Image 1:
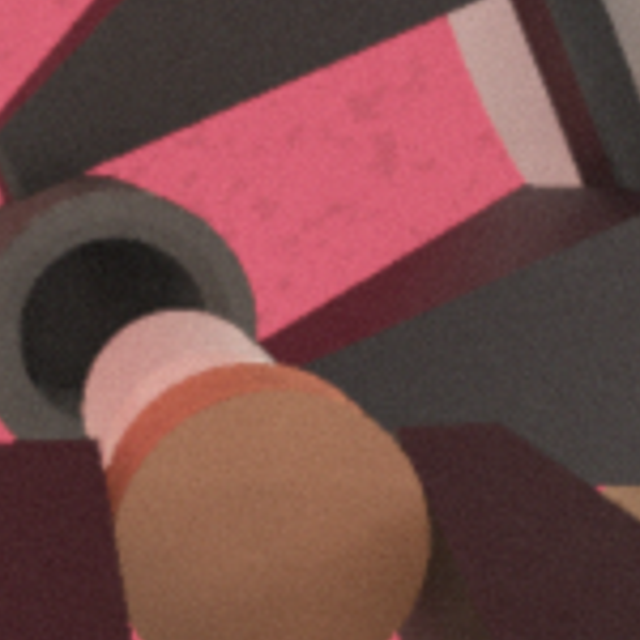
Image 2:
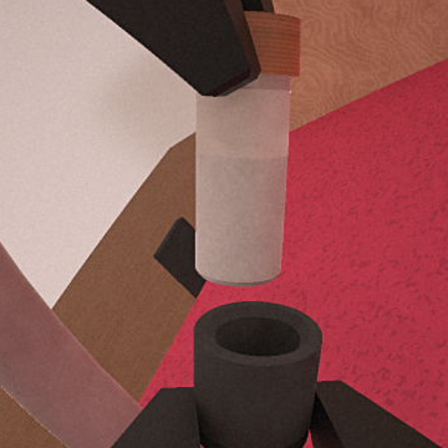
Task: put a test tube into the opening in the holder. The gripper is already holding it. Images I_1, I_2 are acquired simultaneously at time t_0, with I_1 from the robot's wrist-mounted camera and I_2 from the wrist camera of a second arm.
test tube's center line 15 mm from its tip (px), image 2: (241, 184)
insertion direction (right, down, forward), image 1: [-0.05, -0.11, 0.99]

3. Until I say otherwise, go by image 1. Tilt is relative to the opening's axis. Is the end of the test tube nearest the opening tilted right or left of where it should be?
right

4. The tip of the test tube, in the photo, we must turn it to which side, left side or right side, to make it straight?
left
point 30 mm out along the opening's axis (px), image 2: (265, 163)
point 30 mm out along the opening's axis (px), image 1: (184, 405)
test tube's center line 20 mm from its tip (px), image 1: (216, 461)
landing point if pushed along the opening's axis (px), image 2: (235, 332)
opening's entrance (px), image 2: (258, 328)
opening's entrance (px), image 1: (117, 336)

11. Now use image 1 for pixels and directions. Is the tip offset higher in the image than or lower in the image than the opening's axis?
lower

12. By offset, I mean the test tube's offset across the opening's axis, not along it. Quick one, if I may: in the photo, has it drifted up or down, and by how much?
Down, 3 mm
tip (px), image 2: (237, 272)
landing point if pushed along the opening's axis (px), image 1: (152, 377)
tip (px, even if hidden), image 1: (178, 403)

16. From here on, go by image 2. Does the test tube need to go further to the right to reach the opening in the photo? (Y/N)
Y

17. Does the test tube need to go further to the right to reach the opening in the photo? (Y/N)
Y
